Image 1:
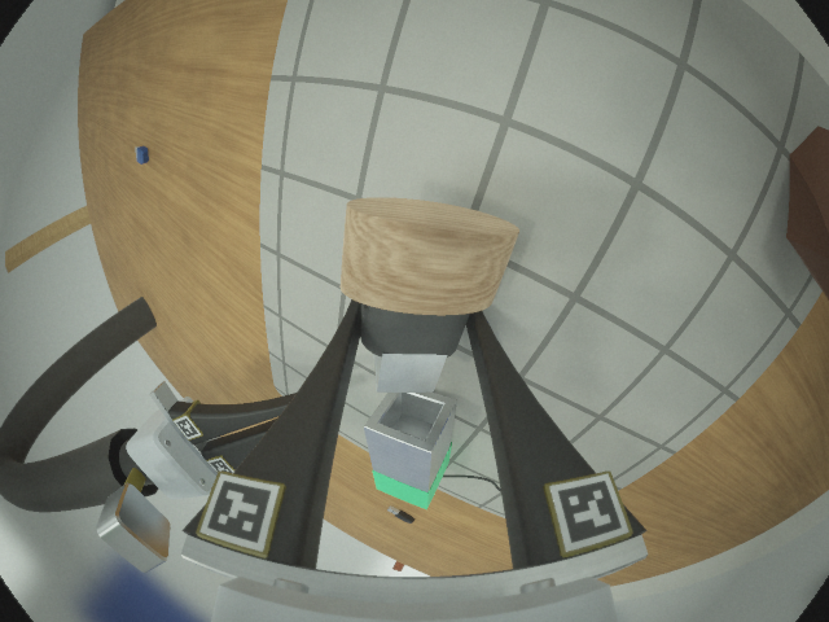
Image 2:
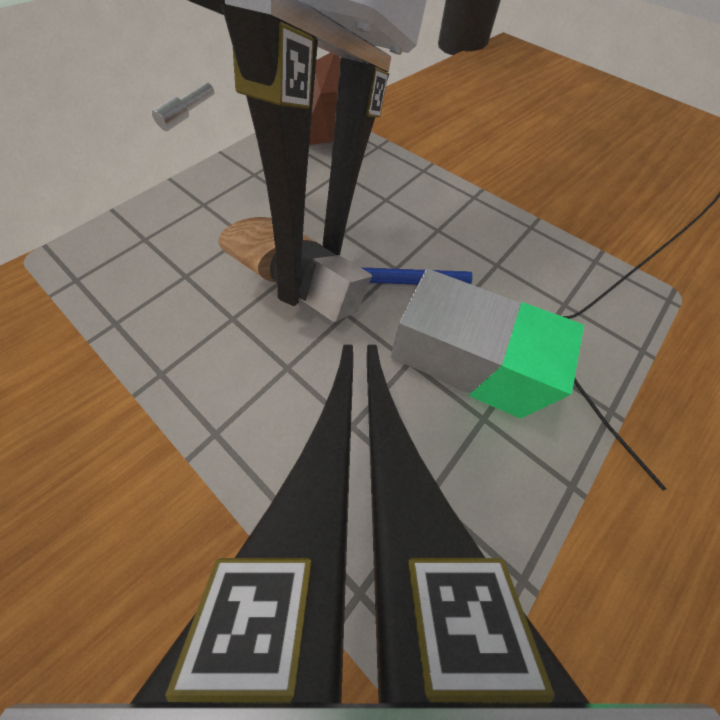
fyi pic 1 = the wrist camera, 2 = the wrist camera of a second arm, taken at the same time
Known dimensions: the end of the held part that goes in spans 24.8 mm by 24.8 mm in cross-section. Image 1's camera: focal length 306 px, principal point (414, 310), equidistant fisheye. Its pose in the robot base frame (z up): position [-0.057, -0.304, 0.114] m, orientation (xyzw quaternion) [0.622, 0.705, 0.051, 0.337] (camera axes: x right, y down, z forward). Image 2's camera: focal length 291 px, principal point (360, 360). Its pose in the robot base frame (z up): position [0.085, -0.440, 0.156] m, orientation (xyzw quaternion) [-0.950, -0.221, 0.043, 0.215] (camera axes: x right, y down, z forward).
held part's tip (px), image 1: (401, 371)
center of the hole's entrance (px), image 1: (412, 413)
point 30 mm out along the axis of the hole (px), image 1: (411, 372)
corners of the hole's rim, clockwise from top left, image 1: (401, 389), (443, 403), (425, 439), (379, 422)
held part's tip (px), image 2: (354, 298)
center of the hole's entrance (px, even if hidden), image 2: (407, 315)
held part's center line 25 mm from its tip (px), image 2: (320, 276)
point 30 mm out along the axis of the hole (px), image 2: (358, 295)
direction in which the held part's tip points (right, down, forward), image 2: [0.79, 0.55, -0.25]
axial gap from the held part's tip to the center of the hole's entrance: 3.04 cm
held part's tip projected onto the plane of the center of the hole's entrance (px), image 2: (404, 319)
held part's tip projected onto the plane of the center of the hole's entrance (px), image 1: (403, 413)

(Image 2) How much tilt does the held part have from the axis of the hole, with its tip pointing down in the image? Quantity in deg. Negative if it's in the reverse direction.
9

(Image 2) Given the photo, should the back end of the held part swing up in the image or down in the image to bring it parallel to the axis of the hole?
down

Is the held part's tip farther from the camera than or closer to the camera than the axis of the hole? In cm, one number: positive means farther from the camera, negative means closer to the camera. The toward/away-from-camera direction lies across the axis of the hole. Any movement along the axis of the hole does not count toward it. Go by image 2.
-0.40

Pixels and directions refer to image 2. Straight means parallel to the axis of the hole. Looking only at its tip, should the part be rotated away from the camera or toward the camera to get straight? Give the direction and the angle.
Away from the camera, 7°

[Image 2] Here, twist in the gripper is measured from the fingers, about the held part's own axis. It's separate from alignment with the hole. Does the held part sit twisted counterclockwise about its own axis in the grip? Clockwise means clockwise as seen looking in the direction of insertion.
yes

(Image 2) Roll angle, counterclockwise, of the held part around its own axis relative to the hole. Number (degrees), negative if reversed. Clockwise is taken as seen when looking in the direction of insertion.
33

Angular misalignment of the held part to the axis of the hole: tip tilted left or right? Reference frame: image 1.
left

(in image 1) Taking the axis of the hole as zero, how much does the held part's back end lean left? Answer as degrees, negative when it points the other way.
-10
